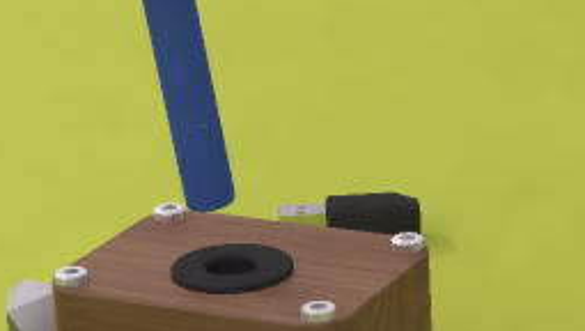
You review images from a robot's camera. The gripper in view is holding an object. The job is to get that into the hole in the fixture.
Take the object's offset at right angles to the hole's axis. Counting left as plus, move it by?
-3.3 mm
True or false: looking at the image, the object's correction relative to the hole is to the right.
True
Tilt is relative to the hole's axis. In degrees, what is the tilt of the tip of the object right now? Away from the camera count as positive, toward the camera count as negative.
+8.7°
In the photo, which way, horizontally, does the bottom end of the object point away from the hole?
Right
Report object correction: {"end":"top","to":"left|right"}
{"end":"top","to":"right"}
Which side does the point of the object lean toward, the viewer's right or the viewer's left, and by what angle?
The viewer's right, 7.0°
